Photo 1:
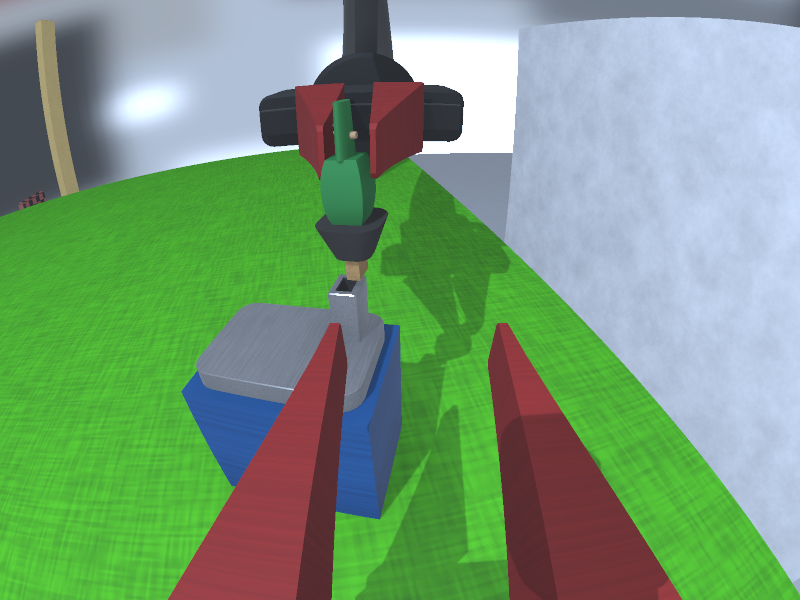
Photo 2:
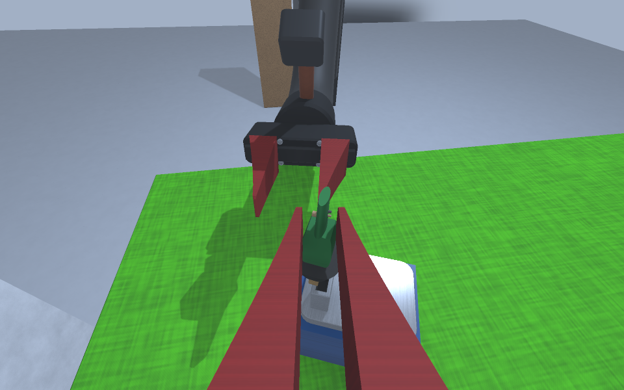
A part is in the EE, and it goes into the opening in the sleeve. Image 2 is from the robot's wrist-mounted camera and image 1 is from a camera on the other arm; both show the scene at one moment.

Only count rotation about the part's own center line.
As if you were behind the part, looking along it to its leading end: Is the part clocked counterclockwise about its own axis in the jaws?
No
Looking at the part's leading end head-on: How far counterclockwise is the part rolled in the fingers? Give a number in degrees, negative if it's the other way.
16
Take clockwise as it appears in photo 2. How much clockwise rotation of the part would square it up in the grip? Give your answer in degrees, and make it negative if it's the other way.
-16
